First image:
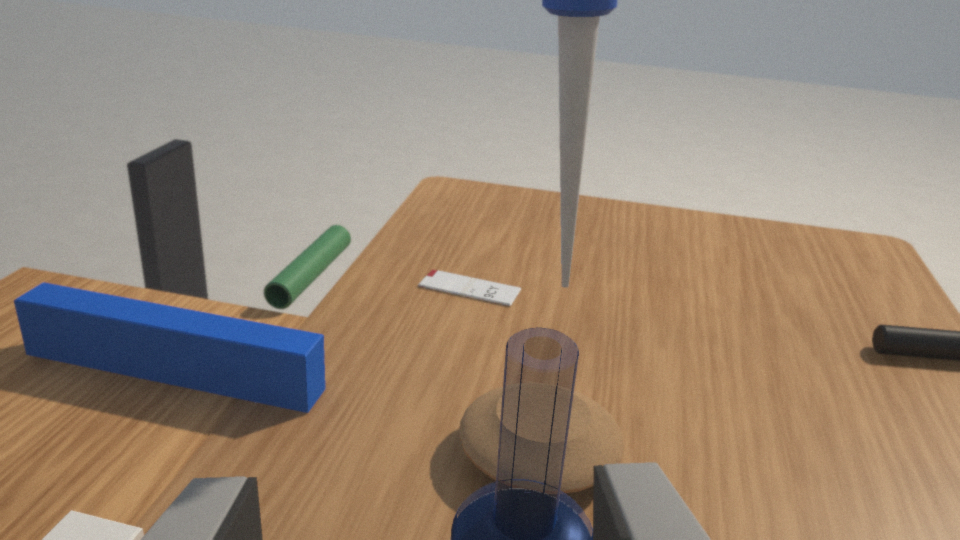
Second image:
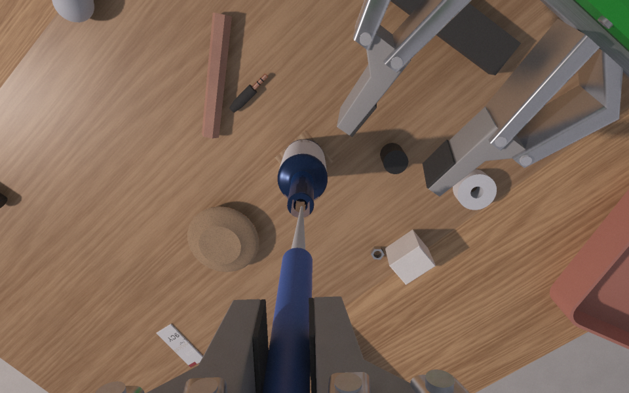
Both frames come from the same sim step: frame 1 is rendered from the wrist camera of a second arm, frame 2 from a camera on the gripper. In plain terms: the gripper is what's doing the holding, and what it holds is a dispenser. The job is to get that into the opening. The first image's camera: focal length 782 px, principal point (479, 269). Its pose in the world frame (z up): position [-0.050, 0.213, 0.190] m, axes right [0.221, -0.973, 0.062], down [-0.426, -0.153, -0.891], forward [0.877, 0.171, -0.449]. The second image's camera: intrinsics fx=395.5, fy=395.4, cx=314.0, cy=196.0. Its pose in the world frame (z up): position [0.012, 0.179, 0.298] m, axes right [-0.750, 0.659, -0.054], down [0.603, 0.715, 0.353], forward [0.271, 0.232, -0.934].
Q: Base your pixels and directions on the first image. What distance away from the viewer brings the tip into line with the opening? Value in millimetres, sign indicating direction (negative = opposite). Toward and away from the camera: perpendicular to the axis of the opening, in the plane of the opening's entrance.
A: 4
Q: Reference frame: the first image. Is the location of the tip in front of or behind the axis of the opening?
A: In front
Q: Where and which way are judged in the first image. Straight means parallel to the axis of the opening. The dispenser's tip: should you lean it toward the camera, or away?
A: away
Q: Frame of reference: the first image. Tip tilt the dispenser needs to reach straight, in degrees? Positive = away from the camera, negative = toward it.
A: +5°
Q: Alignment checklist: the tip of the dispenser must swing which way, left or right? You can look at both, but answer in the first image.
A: left
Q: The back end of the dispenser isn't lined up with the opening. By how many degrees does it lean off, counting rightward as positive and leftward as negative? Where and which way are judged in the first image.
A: -3°
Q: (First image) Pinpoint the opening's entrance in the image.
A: (542, 347)
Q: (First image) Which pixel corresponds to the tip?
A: (565, 286)
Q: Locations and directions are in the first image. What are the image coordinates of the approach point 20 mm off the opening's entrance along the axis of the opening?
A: (552, 255)
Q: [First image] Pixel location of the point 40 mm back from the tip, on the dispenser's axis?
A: (577, 46)
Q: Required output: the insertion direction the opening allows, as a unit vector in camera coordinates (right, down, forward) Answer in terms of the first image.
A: [-0.04, 0.85, 0.52]
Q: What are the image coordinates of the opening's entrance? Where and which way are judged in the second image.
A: (300, 205)
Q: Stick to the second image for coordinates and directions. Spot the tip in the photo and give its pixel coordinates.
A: (301, 207)
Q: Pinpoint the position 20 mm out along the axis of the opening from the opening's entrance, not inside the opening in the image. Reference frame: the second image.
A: (299, 219)
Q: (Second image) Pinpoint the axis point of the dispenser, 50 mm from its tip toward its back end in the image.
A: (296, 267)
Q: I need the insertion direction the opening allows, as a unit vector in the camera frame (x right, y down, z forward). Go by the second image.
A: [-0.01, -0.30, 0.95]
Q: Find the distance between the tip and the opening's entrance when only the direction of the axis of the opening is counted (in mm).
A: 17 mm
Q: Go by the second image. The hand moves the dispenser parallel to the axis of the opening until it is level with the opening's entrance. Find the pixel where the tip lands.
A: (302, 196)
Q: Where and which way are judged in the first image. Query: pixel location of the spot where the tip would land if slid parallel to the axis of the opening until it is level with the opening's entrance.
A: (555, 364)
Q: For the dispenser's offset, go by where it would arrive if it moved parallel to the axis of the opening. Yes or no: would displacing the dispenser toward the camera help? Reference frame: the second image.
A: No
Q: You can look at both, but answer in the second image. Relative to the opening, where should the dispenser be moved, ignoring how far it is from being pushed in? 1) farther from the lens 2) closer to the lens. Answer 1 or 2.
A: 1
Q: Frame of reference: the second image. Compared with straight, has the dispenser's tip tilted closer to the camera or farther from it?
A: Closer to the camera.
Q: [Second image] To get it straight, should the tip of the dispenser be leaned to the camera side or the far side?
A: Lean it 6° to the far side.
